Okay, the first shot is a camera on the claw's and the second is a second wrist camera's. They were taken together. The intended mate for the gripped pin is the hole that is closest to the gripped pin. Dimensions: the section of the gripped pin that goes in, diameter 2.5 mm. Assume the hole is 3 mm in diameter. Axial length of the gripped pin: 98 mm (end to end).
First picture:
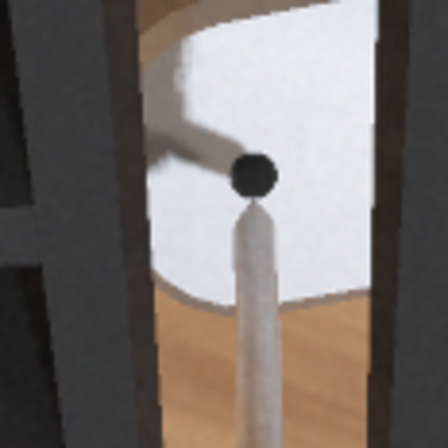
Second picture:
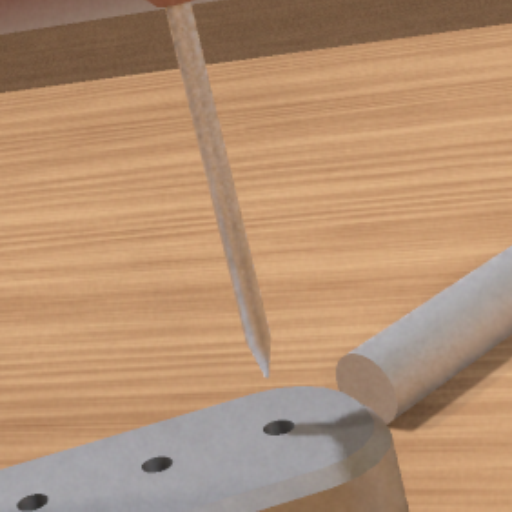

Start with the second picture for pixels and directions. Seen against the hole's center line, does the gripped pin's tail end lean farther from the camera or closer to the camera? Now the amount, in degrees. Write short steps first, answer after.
Leading end at (267, 377)
30 mm back along its center line: (192, 67)
If it were straight, that would be at (195, 68)
The difference has a component of 1.3 px farther from the camera
At about 2.22 px/mm, that's 1.3 / 2.22 = 0.6 mm
Its tail end leans asin(0.6 / 30) = 1° that way, so its leading end points closer to the camera
=> farther, 1°
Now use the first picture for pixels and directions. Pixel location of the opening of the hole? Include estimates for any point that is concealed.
(253, 176)
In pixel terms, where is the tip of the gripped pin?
(253, 203)
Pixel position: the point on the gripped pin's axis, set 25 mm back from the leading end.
(259, 398)
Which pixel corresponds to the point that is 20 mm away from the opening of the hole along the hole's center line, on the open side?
(255, 316)
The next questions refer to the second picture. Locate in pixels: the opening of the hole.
(278, 427)
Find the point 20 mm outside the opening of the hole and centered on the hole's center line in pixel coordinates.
(231, 223)
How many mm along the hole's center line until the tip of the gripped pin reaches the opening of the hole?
5.1 mm
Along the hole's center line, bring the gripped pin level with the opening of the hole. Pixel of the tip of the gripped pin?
(279, 429)
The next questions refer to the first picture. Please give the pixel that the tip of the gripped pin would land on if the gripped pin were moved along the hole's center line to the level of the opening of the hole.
(253, 169)
